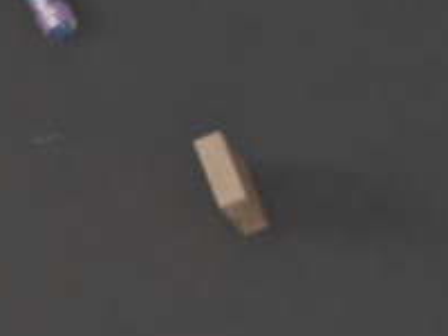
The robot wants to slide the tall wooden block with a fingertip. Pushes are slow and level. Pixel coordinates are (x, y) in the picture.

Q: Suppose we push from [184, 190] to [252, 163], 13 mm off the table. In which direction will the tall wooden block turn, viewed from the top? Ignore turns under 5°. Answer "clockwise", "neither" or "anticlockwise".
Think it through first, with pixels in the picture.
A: In the picture, it goes mostly right.
The center of mass is at [233, 185]. Projected to the push's height, it's at [240, 194].
The push's line passes above the center of mass.
Pushing right, above the center of mass, turns it clockwise.
Answer: clockwise
